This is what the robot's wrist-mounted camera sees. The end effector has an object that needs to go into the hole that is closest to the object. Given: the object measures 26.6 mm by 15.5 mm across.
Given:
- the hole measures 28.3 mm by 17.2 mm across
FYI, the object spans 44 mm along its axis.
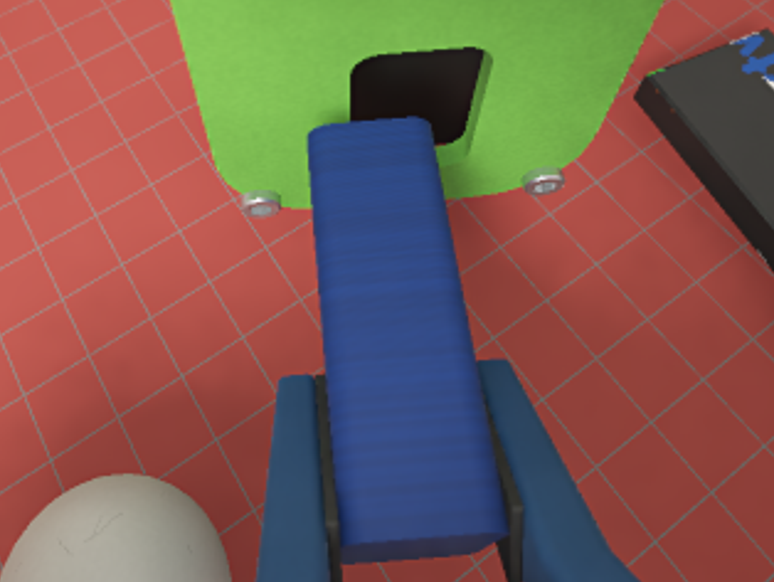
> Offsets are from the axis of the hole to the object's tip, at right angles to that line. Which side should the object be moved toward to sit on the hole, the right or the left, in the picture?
right
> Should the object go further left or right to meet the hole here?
right
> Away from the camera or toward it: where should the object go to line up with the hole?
Toward it
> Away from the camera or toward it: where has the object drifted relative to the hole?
Away from it
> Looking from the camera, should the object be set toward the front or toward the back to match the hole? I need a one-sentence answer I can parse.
It should be set toward the front.
